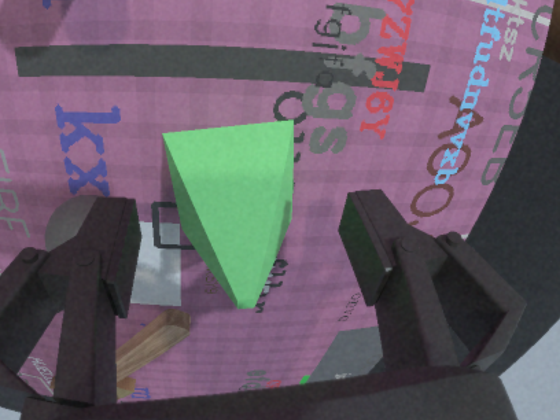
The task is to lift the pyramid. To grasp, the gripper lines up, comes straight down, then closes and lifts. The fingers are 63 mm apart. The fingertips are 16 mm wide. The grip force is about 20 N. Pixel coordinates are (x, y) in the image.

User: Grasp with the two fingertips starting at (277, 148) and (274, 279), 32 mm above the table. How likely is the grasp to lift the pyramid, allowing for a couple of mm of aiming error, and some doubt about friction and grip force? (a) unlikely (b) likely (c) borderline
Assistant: b
